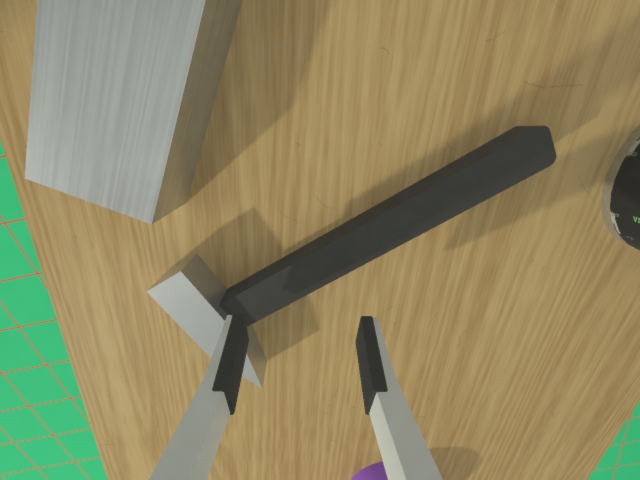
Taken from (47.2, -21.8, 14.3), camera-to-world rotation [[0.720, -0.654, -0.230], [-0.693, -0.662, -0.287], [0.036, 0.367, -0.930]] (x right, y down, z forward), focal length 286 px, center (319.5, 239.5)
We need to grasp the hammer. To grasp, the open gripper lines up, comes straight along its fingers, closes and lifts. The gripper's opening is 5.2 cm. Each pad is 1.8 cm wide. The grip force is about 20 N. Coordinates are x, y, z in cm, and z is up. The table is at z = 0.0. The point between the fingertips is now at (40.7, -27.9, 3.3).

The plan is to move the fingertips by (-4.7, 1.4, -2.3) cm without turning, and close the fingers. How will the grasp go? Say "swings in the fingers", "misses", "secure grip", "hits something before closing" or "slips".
secure grip

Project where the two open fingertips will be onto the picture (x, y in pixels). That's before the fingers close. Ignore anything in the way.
(181, 335) and (274, 336)

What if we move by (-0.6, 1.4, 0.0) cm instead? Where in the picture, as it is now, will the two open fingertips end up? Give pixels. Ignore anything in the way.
(215, 318) and (328, 320)

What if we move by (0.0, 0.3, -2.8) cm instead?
(253, 291) and (346, 293)

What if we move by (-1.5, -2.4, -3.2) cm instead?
(271, 330) and (356, 331)

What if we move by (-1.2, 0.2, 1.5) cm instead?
(218, 364) and (339, 365)
